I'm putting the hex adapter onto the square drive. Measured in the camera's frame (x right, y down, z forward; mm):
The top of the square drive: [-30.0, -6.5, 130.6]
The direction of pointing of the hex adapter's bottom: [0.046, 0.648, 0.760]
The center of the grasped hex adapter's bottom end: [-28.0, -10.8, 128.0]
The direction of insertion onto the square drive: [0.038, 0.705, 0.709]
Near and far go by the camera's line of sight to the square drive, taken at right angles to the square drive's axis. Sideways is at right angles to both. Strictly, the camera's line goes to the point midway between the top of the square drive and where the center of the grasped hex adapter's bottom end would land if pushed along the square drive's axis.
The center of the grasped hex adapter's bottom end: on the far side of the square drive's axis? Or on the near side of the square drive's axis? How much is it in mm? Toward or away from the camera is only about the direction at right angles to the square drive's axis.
0.5 mm to the far side

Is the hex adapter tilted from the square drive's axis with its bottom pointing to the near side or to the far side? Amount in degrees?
4° to the far side

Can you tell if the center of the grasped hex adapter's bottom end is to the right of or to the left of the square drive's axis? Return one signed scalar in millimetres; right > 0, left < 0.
+2.5

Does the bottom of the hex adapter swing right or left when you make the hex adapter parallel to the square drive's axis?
left
